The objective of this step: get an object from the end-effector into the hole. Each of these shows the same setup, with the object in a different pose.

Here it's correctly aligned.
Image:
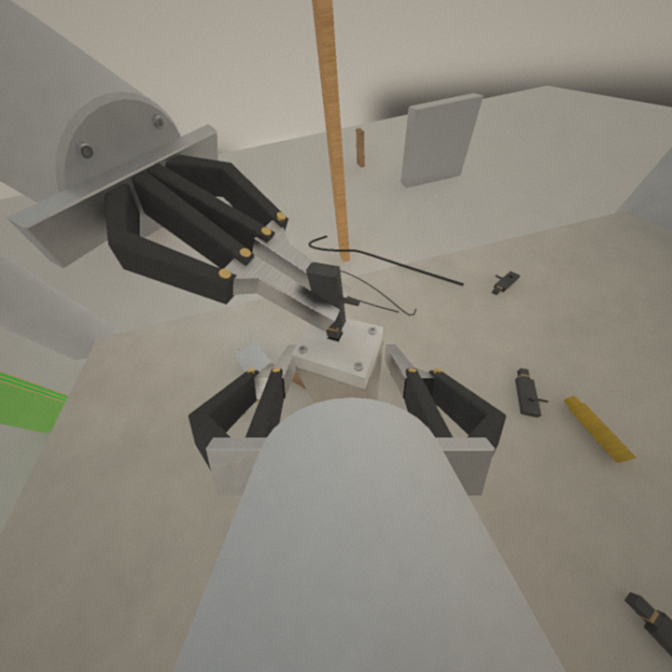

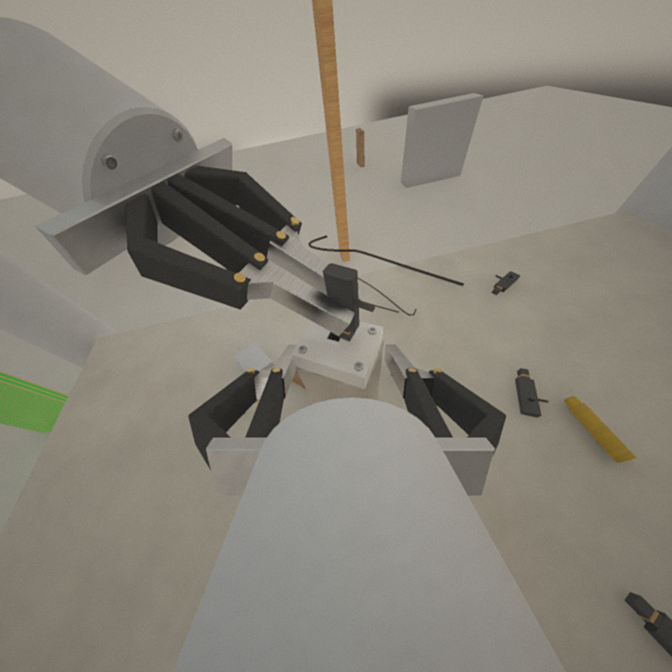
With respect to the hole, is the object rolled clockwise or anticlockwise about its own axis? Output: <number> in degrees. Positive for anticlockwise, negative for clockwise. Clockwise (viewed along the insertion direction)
-7.4
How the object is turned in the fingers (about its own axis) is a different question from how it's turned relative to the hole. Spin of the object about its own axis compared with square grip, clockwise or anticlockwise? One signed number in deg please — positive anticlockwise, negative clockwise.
-7.4
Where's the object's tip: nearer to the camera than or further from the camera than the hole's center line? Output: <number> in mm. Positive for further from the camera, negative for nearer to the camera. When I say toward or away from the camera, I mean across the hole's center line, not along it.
-4
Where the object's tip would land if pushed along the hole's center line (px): (347, 337)
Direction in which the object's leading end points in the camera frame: [0.11, 0.58, 0.81]

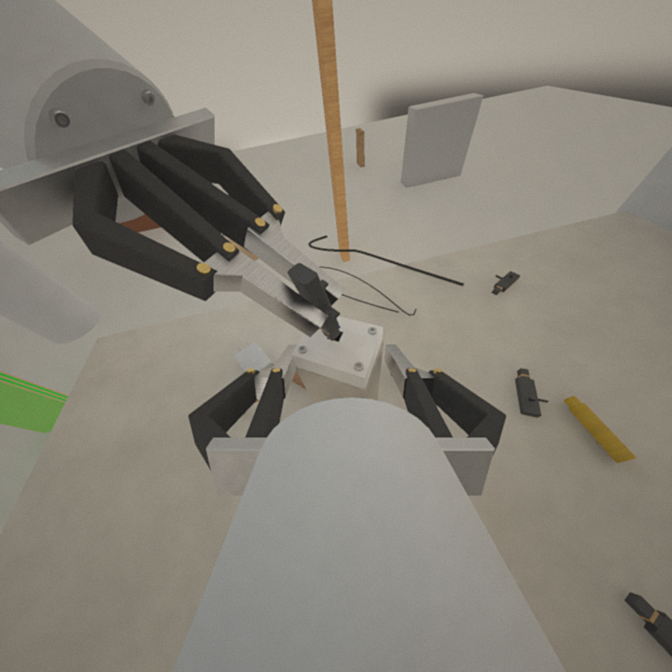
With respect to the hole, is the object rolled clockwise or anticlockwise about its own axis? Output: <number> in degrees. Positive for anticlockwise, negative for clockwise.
-25.4
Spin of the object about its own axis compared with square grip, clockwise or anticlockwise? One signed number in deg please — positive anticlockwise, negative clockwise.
-23.4
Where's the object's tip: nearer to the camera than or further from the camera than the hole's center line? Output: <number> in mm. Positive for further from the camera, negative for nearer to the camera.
-3
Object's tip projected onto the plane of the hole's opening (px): (333, 340)
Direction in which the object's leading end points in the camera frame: [0.26, 0.54, 0.80]

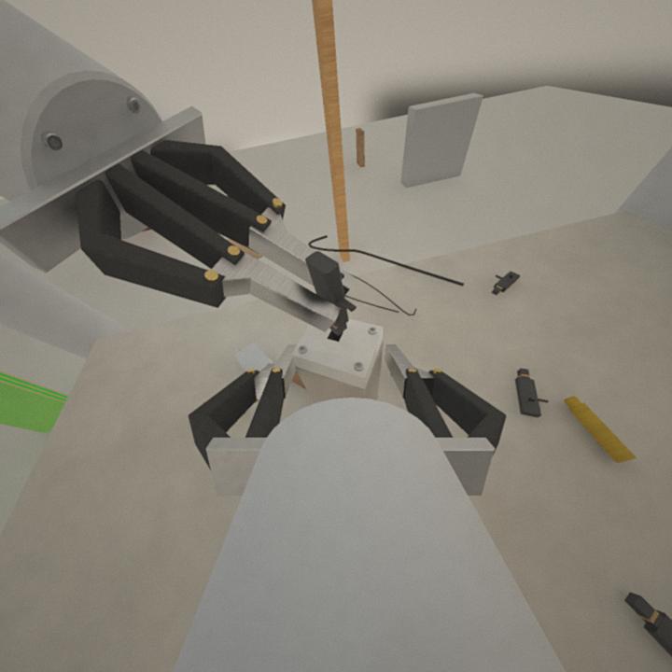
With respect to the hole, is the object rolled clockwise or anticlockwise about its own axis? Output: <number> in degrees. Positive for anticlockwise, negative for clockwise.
-26.2
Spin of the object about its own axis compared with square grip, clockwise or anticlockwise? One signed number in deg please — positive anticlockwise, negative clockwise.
-26.2
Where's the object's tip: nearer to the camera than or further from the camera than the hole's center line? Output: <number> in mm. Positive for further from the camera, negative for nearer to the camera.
-3
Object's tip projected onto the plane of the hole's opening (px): (340, 338)
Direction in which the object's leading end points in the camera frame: [0.15, 0.54, 0.83]
